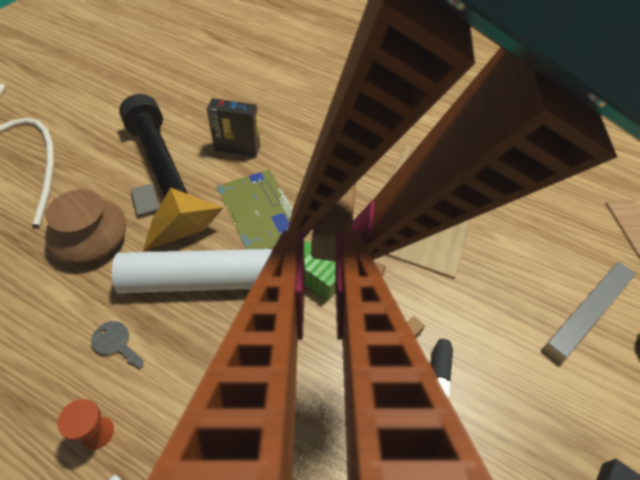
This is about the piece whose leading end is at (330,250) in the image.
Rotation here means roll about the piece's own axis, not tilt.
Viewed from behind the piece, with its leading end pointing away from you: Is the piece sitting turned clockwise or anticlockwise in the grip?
clockwise
